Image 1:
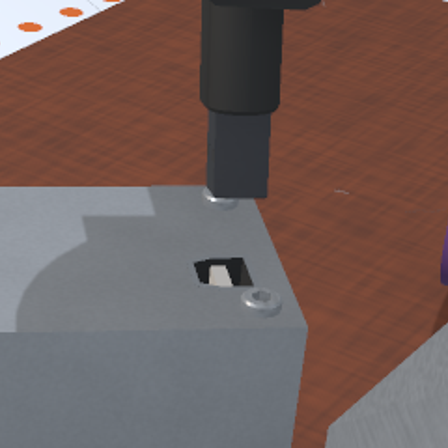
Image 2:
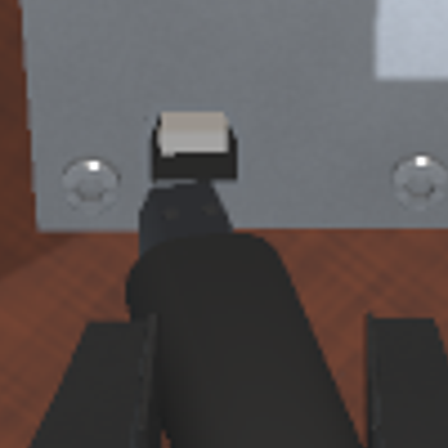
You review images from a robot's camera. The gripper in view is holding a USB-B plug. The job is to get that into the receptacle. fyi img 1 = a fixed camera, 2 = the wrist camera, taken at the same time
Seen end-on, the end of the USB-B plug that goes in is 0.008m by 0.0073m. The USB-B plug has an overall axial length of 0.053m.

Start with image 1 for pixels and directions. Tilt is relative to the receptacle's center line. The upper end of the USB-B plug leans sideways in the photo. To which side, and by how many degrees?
Left, 4°
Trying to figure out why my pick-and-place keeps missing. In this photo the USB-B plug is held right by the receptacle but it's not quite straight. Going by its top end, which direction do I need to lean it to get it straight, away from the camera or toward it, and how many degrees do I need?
Toward the camera, 12°
